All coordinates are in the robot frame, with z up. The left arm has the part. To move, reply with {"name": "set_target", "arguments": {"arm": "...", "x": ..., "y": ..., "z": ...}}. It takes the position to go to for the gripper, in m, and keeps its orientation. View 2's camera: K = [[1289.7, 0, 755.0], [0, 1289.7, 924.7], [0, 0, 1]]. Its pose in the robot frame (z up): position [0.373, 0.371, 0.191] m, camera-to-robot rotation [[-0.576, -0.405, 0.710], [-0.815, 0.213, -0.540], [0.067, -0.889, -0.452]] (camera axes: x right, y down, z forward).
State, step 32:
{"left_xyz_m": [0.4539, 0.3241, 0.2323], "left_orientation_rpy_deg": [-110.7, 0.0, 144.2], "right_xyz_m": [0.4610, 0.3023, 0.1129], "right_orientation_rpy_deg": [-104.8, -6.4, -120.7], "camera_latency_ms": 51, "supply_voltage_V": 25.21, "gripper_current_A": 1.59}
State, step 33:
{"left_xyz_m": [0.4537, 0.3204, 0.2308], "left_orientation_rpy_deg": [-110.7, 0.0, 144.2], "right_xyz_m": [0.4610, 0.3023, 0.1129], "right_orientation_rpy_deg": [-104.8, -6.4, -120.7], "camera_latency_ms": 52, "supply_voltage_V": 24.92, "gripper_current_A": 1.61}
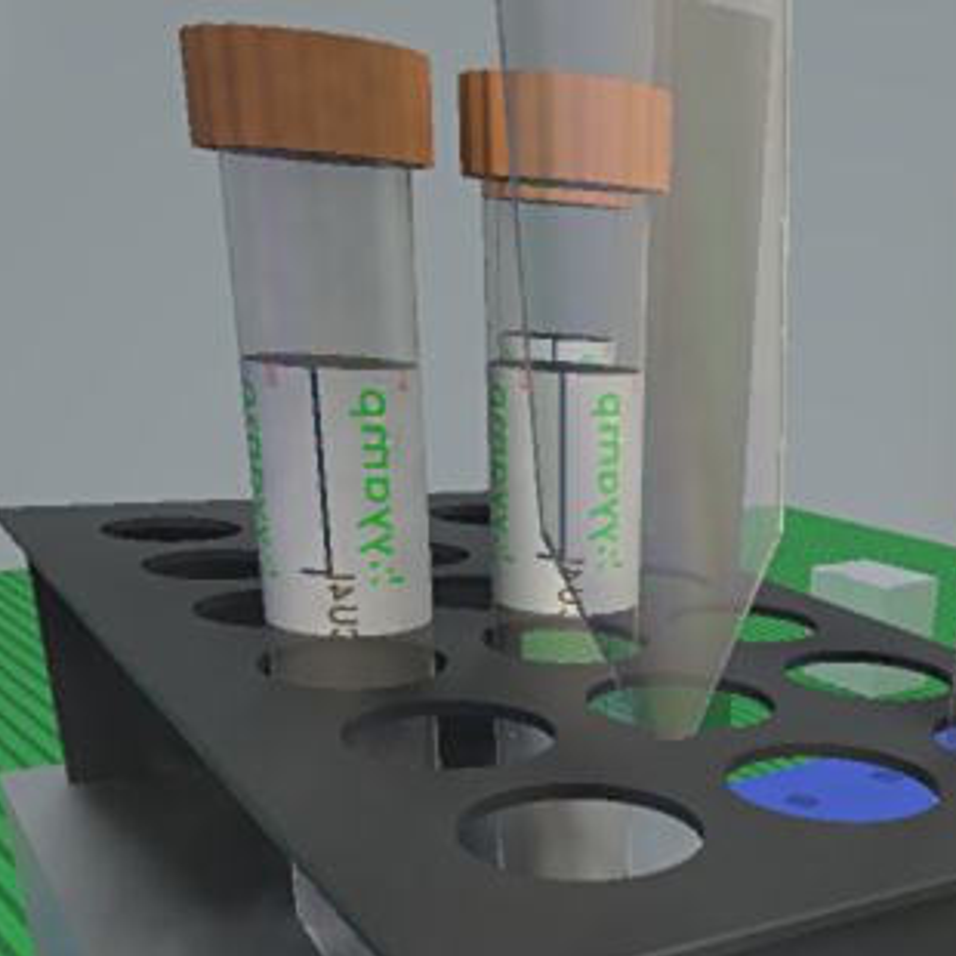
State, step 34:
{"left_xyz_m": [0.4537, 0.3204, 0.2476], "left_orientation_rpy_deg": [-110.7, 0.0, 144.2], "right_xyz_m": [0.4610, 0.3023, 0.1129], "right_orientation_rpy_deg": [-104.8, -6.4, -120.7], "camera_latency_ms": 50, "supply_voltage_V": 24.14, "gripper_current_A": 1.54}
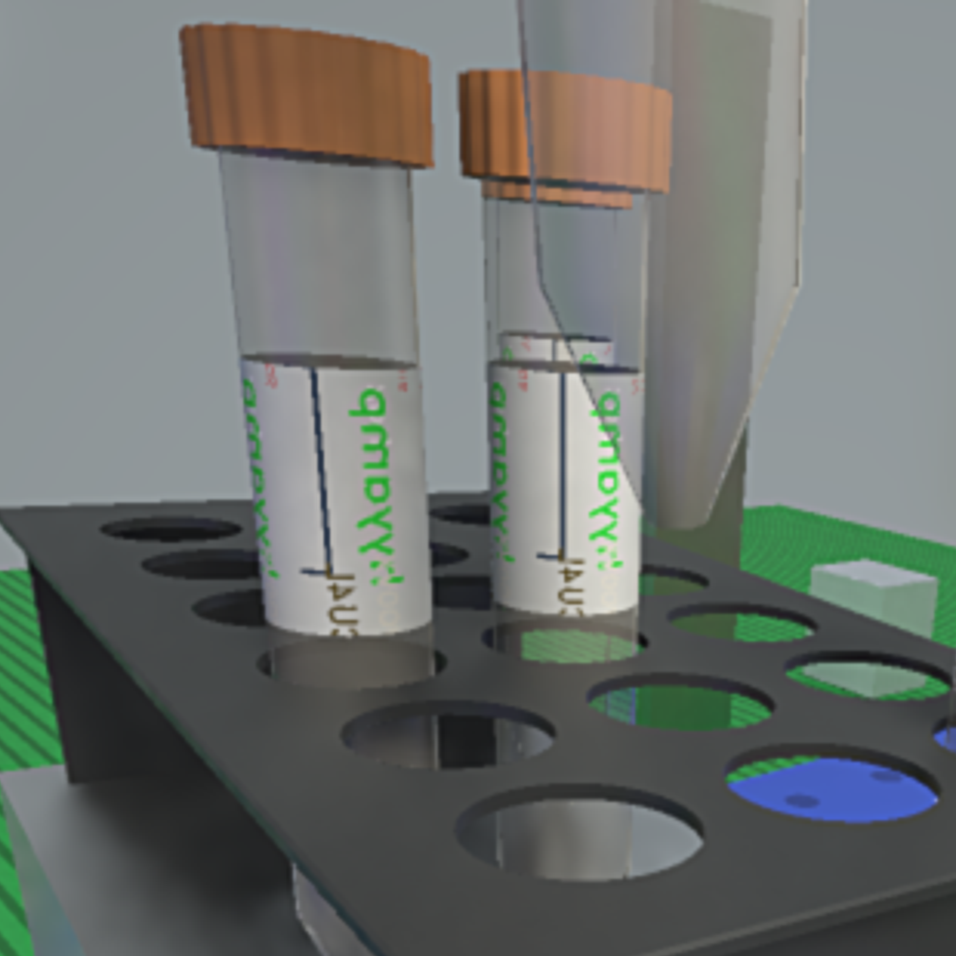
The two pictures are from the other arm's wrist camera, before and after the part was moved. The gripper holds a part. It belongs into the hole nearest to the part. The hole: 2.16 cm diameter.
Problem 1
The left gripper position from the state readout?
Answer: [0.4537, 0.3204, 0.2476]
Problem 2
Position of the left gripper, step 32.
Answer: [0.4539, 0.3241, 0.2323]
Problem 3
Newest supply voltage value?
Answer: 24.14 V
